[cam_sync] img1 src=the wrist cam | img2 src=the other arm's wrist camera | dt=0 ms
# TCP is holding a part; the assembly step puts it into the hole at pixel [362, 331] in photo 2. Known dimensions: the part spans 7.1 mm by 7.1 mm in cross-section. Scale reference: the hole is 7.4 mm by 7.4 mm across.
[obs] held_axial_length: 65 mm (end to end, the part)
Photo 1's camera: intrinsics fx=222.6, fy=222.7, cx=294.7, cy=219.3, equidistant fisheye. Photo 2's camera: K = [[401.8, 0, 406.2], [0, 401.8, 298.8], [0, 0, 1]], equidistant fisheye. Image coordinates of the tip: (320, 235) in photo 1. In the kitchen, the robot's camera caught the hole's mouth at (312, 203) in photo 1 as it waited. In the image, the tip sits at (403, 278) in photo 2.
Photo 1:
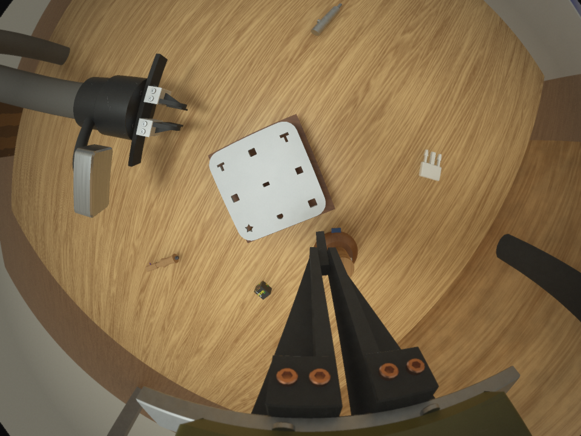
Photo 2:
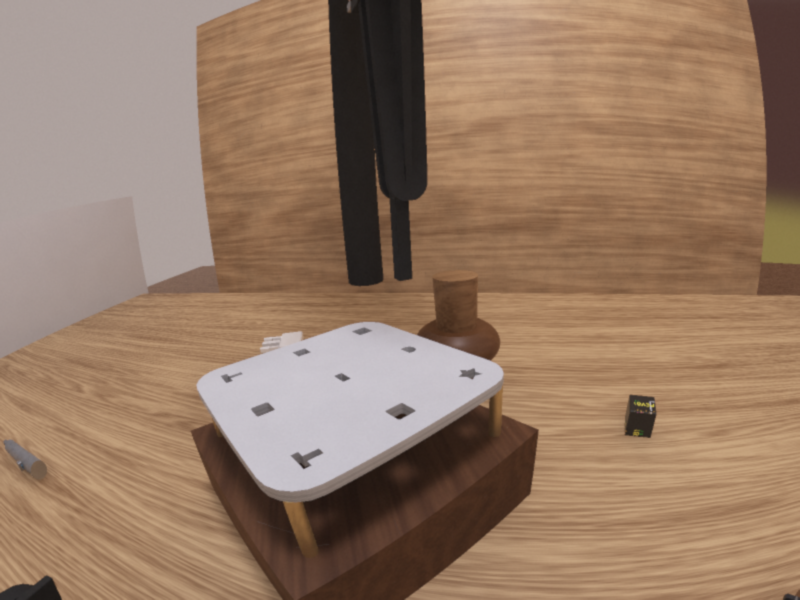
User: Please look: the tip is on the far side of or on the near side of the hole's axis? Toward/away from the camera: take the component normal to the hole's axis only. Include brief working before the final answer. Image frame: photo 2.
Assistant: Tip at (403, 278), hole at (362, 331)
Gap along the axis ≈ 20.9 mm
Pushed straight in, it lands at (406, 318)
Its miss has a component of 8.5 px to the far side
Scale that way ≈ 0.7 px/mm
Offset = 8.5 / 0.7 = 12.1 mm
Answer: Far side
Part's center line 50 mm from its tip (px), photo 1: (323, 259)
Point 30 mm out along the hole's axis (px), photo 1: (314, 209)
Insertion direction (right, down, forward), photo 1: [0.03, -0.25, 0.97]
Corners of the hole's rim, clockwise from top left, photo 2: (351, 331), (363, 327), (372, 330), (360, 335)
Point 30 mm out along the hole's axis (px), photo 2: (355, 269)
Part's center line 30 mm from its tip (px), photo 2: (400, 217)
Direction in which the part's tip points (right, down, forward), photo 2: [0.05, 0.95, 0.32]
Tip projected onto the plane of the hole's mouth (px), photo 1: (318, 228)
